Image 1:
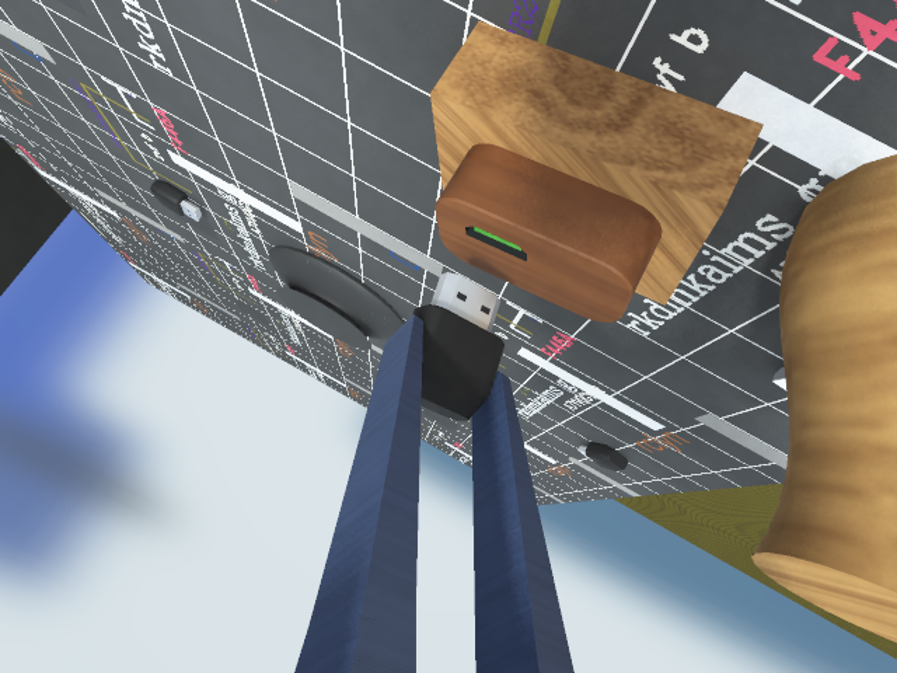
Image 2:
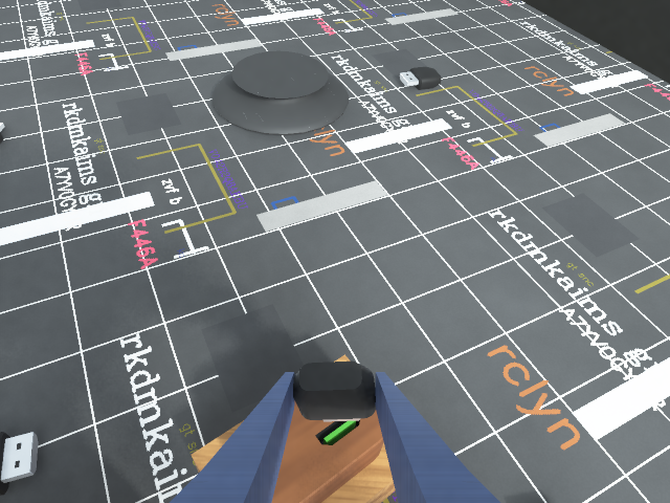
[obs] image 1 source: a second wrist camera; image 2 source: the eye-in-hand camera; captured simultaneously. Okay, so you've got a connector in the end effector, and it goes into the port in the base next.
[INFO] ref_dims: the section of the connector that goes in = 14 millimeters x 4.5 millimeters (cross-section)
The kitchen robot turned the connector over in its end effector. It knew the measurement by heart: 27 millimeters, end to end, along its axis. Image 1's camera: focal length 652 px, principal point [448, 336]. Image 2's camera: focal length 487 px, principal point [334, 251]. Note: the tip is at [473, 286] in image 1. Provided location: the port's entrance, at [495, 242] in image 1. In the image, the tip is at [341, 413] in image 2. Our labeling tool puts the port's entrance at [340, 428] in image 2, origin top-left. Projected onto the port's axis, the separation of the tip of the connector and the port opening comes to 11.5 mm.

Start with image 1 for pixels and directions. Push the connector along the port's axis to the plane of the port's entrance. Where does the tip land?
[499, 243]
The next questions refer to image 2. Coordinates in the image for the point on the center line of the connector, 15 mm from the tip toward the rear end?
[335, 393]
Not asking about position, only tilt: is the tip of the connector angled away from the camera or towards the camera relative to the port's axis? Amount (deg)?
7° away
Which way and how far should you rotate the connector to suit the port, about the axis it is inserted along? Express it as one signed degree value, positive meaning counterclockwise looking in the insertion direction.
+37°
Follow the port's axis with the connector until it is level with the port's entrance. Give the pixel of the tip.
[338, 430]
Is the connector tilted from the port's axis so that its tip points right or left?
Right
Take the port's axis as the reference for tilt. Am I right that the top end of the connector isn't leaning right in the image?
Yes
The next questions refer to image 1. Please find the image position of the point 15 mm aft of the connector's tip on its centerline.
[452, 352]
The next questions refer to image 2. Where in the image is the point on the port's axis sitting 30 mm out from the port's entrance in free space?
[348, 379]
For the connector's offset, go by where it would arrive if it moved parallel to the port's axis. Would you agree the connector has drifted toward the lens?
Yes
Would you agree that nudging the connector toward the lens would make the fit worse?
Yes
